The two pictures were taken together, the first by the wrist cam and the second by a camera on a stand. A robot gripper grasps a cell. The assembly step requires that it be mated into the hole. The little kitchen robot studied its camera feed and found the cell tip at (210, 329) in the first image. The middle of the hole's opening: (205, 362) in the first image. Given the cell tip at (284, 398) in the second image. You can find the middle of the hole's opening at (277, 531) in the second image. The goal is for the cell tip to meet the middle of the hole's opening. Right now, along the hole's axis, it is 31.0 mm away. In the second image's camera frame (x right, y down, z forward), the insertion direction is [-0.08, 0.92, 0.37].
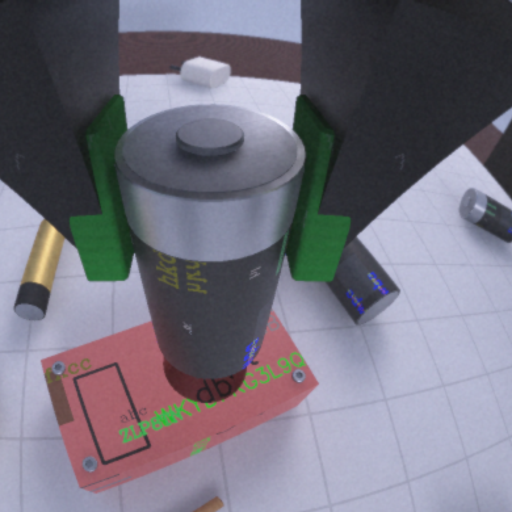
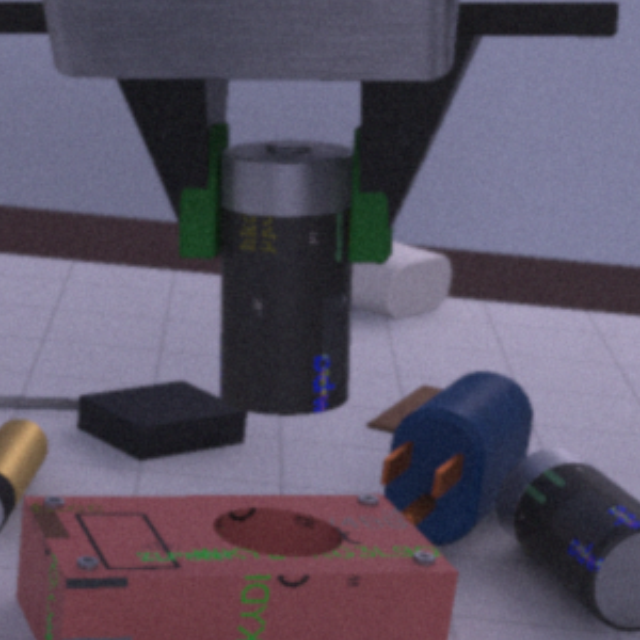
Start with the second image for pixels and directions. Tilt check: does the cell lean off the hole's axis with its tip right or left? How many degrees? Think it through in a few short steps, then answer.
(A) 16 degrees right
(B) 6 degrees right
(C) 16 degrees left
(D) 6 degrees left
Tip at (284, 398)
50 mm back along its center line: (288, 150)
If it were straight, that would be at (314, 152)
The difference has a component of 25.9 px left
At about 5.19 px/mm, that's 25.9 / 5.19 = 5.0 mm
Its back end leans asin(5.0 / 50) = 6° that way, so its tip points right
Answer: B

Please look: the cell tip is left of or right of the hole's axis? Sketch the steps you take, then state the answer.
Tip at (284, 398), hole at (277, 531)
Gap along the axis ≈ 31.0 mm
Pushed straight in, it lands at (266, 539)
Its miss has a component of 10.2 px left
Scale that way ≈ 4.79 px/mm
Offset = 10.2 / 4.79 = 2.1 mm
Answer: Left

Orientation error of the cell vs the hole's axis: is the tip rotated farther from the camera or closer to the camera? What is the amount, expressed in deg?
1 degree closer

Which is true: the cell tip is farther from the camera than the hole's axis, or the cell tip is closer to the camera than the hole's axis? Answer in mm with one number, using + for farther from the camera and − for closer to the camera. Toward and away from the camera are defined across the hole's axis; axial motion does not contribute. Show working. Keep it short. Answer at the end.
The second image: tip at (284, 398), hole at (277, 531)
The first image: tip at (210, 329), hole at (205, 362)
Let g be the gap along the axis, d the offset away from the second image's camera, and s the offset to the right in the second image
s ≈ -2.1 mm
In the second image it looks 27.0 mm out along the axis: 0.93 g + 0.36 d = 27.0
In the first image it looks 8.1 mm out along the axis: 0.42 g + 0.87 d + 0.25 s = 8.1
Solving: g = 31.0 mm, d = -5.0 mm
Answer: -5.0
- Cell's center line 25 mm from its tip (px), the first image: (210, 260)
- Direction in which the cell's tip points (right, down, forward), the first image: [0.00, 0.54, 0.84]
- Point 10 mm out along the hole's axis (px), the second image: (283, 487)
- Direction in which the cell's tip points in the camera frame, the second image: [0.02, 0.94, 0.35]
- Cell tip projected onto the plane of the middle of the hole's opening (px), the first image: (200, 377)
